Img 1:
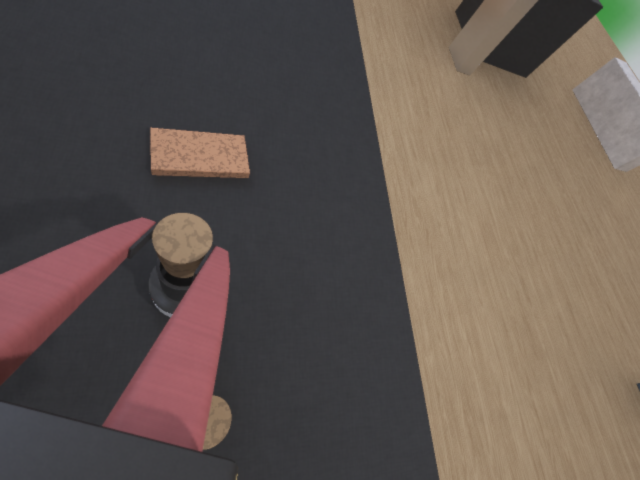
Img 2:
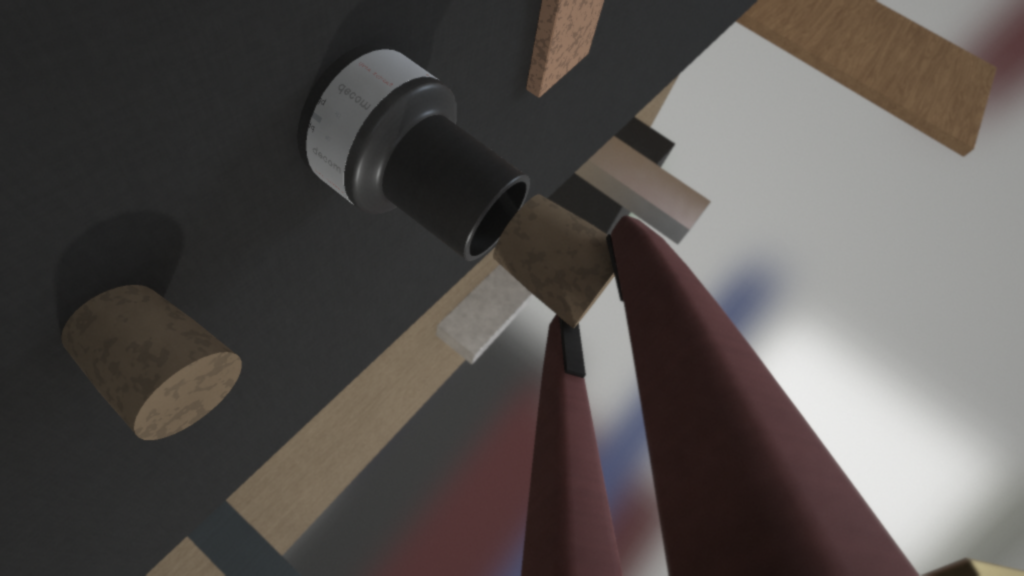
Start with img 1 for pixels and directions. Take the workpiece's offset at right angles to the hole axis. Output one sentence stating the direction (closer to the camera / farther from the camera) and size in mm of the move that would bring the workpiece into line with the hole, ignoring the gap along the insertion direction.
Move it 1.9 mm closer to the camera.

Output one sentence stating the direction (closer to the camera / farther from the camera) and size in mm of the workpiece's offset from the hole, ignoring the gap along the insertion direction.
The workpiece is 1.9 mm farther from the camera.

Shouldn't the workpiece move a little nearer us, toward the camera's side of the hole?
Yes
